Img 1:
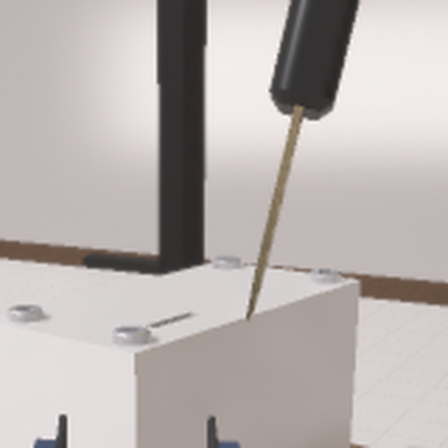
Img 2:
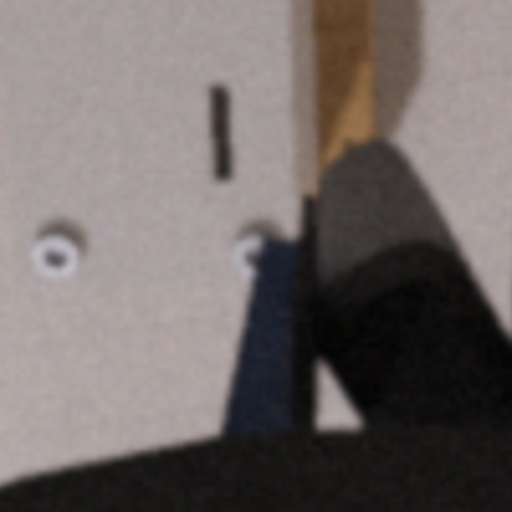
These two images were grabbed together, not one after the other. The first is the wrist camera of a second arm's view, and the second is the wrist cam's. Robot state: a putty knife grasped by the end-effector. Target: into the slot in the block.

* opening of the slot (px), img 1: (173, 319)
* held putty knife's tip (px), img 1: (248, 320)
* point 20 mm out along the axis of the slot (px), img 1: (173, 212)
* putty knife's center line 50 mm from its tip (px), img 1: (320, 23)
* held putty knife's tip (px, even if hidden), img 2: (371, 174)
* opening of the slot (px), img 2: (221, 134)
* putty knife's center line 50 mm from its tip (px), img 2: (383, 220)
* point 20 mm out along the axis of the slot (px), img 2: (202, 192)
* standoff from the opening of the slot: 0.004 m
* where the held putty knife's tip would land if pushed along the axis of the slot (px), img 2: (372, 163)
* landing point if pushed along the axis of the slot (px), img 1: (248, 341)
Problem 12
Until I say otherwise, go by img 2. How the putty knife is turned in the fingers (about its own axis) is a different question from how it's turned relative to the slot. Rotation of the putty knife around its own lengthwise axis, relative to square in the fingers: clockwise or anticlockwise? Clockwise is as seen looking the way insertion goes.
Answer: anticlockwise
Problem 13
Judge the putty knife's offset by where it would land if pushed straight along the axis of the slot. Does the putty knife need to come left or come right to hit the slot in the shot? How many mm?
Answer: Left, 20 mm
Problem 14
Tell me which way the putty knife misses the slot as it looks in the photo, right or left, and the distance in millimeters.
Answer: Right, 20 millimeters
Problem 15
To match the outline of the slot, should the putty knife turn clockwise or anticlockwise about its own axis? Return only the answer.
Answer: clockwise
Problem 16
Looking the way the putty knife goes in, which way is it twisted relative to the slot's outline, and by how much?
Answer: Counterclockwise, 31°
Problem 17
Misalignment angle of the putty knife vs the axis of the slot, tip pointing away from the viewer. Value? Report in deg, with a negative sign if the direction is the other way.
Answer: 17
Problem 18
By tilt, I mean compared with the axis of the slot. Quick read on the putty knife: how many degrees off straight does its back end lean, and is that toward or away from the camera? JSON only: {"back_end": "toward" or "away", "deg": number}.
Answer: {"back_end": "toward", "deg": 17}
